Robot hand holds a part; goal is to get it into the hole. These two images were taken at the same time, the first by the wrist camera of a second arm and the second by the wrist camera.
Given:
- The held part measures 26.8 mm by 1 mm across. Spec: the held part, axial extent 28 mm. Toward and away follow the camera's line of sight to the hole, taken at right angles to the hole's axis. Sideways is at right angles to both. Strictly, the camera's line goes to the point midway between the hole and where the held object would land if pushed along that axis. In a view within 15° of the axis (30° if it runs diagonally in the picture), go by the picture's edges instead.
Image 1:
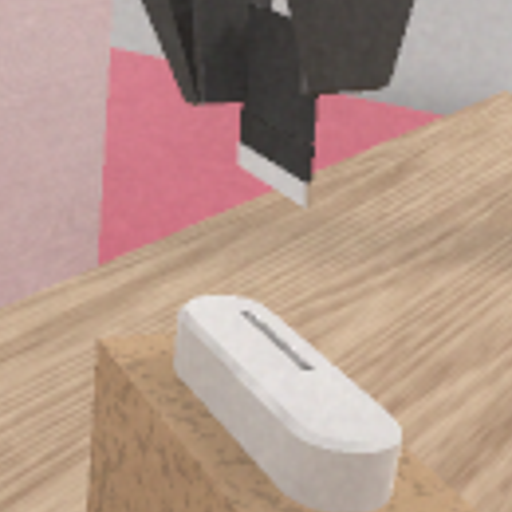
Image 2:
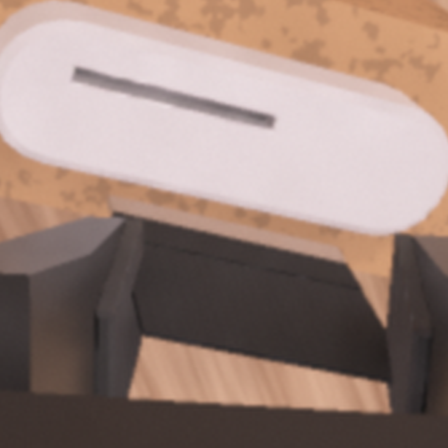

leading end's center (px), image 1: (272, 185)
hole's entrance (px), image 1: (274, 337)
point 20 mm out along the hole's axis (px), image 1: (288, 234)
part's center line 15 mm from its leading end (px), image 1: (278, 96)
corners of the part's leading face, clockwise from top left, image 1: (238, 164), (243, 164), (309, 207), (303, 207)
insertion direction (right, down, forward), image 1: [-0.08, 0.89, 0.46]
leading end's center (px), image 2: (225, 225)
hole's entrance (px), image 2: (177, 100)
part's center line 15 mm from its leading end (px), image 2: (254, 291)
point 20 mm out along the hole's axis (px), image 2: (209, 151)
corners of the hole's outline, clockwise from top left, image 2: (75, 67), (277, 117), (272, 130), (71, 81)
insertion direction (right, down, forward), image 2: [-0.24, -0.32, 0.92]
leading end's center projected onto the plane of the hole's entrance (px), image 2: (175, 138)
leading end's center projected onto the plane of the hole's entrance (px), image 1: (252, 342)
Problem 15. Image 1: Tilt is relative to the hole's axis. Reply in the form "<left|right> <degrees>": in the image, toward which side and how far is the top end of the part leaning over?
left 2.9
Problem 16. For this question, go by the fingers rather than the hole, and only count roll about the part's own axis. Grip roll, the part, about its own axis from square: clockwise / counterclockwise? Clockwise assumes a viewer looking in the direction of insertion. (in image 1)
clockwise
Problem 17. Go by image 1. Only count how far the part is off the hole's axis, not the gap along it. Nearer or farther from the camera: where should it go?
farther
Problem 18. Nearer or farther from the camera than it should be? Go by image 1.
nearer
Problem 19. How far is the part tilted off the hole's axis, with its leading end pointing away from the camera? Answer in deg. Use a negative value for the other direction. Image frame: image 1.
+0.6
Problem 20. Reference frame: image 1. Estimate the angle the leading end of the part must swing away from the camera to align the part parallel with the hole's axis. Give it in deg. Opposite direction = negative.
-0.6
